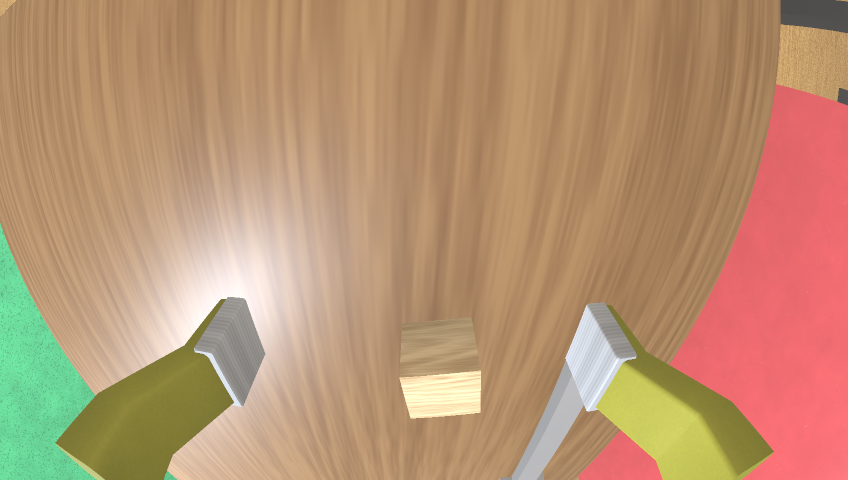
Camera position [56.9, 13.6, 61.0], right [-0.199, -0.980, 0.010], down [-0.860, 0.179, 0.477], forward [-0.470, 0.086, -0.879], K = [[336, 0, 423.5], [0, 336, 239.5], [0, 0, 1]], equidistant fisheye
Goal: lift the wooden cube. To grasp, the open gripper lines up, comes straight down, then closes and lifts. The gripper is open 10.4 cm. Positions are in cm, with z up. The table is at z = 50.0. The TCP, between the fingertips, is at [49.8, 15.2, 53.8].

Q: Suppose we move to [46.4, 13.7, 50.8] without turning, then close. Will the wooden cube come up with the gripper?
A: Yes.
